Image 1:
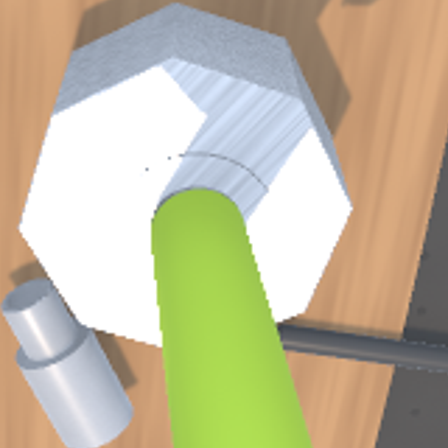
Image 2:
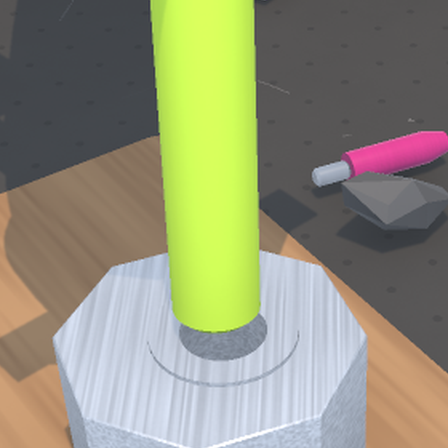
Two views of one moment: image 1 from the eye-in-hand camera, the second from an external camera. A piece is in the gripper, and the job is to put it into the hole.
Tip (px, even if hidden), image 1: (197, 229)
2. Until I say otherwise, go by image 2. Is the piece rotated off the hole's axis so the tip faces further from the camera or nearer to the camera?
Nearer
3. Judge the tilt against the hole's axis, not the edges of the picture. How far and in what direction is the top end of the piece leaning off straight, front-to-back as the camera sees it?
5° away from the camera
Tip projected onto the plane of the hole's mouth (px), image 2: (217, 326)
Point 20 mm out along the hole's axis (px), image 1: (197, 278)
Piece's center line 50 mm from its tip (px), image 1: (223, 360)
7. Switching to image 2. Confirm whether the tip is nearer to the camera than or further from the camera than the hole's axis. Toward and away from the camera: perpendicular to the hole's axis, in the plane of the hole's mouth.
Further
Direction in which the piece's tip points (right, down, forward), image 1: [-0.11, -0.47, 0.87]
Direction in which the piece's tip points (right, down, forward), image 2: [-0.01, 0.80, 0.60]
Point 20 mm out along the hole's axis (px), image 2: (217, 258)
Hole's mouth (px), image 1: (197, 228)
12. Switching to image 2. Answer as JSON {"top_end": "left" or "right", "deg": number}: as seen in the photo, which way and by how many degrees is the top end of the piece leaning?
{"top_end": "right", "deg": 2}
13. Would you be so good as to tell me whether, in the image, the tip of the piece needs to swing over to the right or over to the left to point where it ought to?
It needs to swing 2° over to the right.
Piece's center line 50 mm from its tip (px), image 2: (206, 102)
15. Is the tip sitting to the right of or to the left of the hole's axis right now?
Left
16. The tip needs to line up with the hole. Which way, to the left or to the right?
Right
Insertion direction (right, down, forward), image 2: [0.01, 0.73, 0.68]
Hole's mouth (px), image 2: (223, 330)
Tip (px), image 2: (216, 313)
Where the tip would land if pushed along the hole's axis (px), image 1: (196, 220)
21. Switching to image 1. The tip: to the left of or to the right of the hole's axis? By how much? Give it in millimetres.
0.0 mm
